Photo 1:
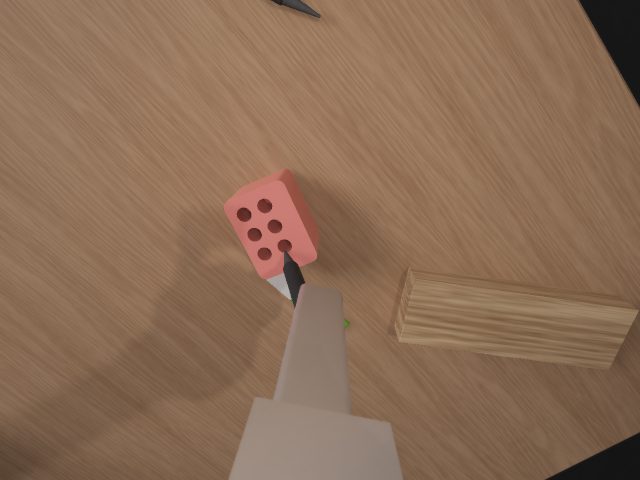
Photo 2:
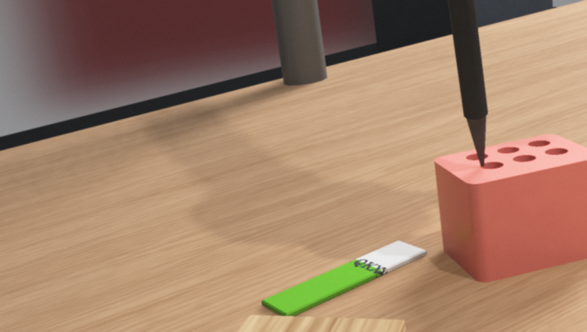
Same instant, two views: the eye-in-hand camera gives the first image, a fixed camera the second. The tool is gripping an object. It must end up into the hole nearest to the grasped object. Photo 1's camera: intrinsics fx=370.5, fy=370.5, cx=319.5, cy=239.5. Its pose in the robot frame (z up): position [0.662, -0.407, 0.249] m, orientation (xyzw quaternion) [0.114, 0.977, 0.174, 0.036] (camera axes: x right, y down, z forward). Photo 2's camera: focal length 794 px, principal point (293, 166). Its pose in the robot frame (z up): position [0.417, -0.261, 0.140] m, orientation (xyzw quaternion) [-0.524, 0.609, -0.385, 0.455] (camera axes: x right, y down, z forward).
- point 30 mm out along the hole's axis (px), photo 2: (485, 90)
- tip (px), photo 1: (285, 251)

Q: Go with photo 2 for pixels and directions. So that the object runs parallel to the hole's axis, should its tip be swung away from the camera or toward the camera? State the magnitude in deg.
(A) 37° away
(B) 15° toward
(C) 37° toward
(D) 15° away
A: B

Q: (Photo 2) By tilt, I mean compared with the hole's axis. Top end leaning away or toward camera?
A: toward

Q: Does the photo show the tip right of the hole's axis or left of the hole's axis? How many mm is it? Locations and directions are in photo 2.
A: left, 3.5 mm

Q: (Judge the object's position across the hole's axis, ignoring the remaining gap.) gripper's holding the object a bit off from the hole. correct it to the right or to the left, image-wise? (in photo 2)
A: to the right
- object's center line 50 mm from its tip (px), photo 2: (467, 48)
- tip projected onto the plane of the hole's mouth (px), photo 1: (285, 251)
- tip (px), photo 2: (482, 165)
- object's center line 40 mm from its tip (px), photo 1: (296, 282)
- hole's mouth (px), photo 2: (491, 165)
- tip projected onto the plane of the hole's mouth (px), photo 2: (482, 166)
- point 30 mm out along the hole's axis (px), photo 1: (277, 266)
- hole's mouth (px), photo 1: (284, 246)

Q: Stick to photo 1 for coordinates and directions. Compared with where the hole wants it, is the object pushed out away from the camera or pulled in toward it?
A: Pushed out

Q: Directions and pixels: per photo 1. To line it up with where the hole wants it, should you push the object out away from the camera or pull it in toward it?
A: Pull in
